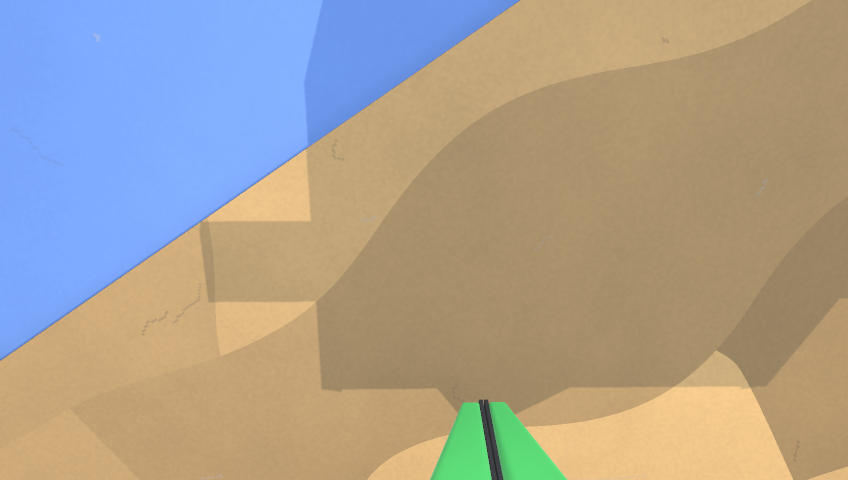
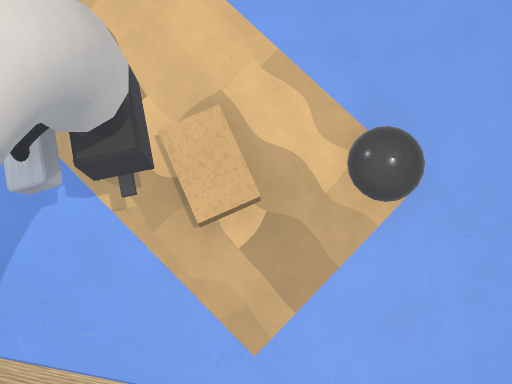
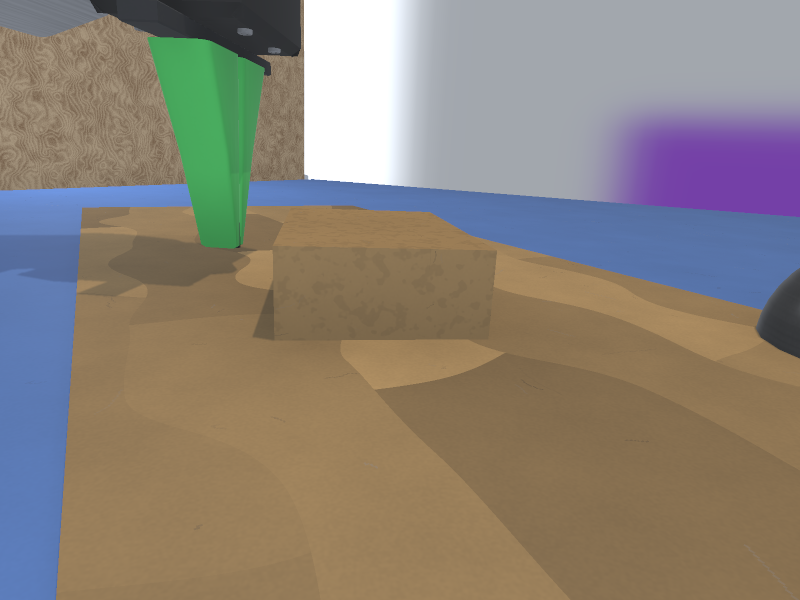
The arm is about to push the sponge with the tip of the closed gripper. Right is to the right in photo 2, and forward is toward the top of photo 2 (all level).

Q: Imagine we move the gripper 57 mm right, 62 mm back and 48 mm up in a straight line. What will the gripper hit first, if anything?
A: Nothing
